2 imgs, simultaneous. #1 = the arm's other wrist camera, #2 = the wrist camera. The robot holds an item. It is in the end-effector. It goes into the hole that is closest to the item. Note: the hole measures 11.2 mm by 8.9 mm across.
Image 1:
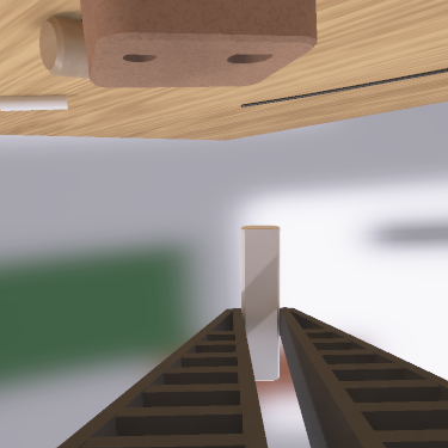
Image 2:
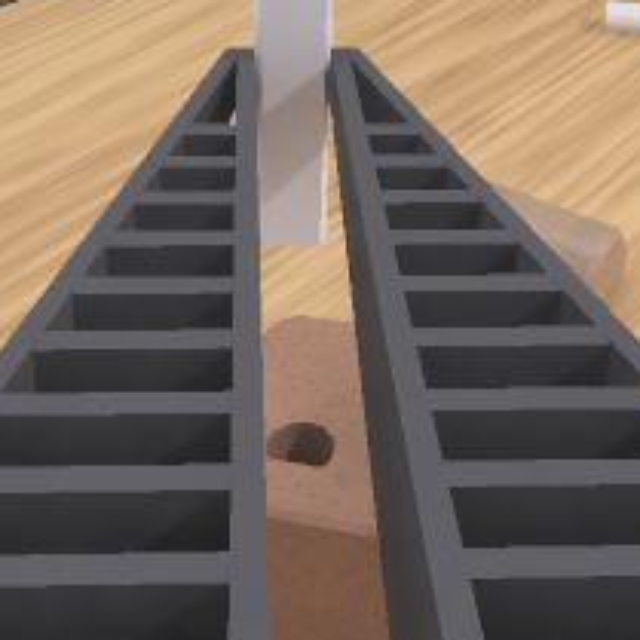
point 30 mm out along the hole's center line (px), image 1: (257, 181)
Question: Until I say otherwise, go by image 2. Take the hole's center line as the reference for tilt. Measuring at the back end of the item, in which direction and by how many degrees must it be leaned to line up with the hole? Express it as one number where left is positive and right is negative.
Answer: +3°
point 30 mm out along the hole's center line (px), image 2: (292, 299)
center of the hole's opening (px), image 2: (299, 446)
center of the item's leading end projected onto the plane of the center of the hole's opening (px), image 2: (300, 446)
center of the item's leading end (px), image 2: (289, 235)
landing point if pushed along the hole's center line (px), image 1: (249, 58)
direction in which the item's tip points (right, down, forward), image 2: [-0.02, 0.91, 0.41]
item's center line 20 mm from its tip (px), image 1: (260, 300)
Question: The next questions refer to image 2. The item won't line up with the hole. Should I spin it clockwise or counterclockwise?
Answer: Spin it 18° clockwise.
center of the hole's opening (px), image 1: (249, 58)
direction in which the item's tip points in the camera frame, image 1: [-0.02, -0.97, -0.23]
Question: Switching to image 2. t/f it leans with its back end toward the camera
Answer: false
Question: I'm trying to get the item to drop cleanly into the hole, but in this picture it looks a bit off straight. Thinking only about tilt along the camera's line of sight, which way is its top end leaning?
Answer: Away from the camera
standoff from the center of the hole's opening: 41.7 mm
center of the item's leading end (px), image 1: (260, 227)
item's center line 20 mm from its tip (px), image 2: (291, 116)
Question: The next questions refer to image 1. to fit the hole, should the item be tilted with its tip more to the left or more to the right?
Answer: left
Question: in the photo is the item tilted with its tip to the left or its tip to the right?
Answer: right
